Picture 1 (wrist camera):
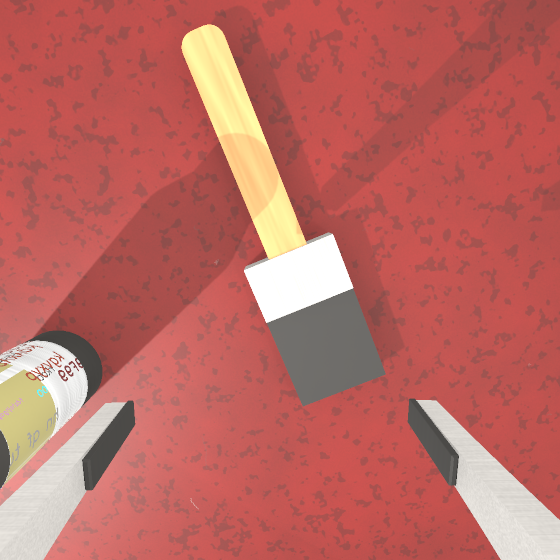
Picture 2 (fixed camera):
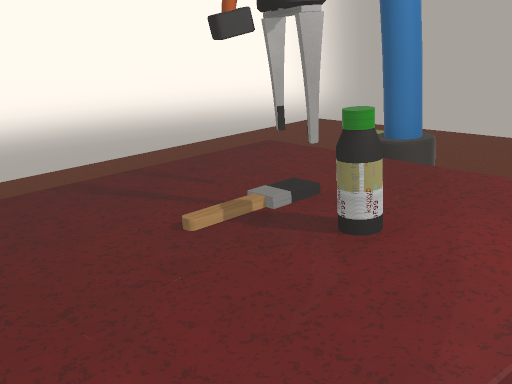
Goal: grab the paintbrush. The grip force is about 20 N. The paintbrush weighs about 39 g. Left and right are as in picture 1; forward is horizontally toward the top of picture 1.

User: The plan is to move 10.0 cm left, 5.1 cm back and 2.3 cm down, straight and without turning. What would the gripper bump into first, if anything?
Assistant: The bottle

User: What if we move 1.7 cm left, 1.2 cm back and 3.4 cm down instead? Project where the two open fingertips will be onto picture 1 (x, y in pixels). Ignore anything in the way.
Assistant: (126, 394) and (333, 393)

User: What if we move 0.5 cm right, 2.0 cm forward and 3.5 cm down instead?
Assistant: (178, 314) and (392, 314)

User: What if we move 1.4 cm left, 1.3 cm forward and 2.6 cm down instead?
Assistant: (120, 342) and (346, 341)

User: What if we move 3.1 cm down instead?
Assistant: (165, 368) and (378, 367)

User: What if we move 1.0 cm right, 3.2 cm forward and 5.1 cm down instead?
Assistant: (199, 276) and (392, 276)

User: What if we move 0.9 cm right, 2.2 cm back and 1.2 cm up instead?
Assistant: (157, 508) and (450, 504)

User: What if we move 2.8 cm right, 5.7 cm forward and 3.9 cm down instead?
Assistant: (237, 216) and (452, 216)

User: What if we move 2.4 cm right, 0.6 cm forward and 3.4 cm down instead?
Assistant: (227, 351) and (436, 350)
